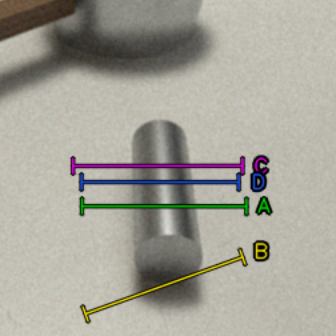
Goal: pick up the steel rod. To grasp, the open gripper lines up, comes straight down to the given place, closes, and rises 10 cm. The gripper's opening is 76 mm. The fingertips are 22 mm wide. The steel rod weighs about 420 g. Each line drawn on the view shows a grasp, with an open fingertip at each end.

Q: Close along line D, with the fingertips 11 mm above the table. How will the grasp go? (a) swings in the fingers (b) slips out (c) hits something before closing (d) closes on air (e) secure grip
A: e
